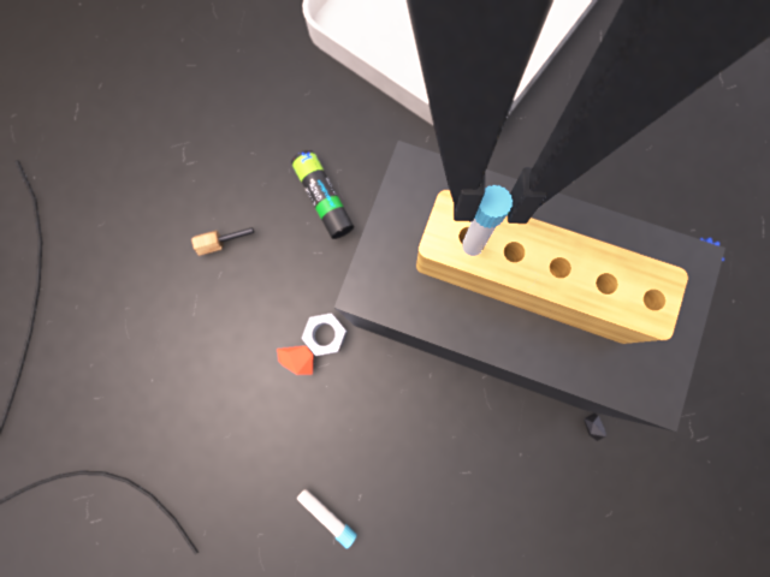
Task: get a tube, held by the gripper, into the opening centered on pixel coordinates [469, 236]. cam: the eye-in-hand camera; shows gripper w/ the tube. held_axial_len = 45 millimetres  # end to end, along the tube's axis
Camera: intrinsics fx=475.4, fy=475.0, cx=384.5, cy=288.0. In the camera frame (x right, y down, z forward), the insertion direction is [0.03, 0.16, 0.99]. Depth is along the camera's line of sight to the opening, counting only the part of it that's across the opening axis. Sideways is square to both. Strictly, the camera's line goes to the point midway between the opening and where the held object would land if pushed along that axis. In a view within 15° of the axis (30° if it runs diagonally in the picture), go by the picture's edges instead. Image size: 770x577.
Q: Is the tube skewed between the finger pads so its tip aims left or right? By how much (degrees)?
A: 0 degrees
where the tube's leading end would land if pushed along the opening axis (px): [468, 253]
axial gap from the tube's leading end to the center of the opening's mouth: 11.1 mm
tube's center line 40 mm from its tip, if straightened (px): [492, 214]
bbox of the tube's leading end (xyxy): [462, 237, 481, 255]
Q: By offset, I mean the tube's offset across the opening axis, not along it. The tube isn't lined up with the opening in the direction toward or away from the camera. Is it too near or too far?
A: Too near
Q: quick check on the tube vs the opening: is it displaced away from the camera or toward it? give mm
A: toward the camera, 6.4 mm
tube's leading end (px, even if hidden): [472, 246]
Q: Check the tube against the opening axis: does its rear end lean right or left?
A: left
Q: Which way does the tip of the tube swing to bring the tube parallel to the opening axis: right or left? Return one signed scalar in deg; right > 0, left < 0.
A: -2
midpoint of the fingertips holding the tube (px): [490, 210]
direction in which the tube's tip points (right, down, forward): [0.03, 0.22, 0.98]
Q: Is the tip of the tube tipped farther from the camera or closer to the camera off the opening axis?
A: closer
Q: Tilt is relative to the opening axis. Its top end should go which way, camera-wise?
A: Toward the camera.
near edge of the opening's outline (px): [464, 245]
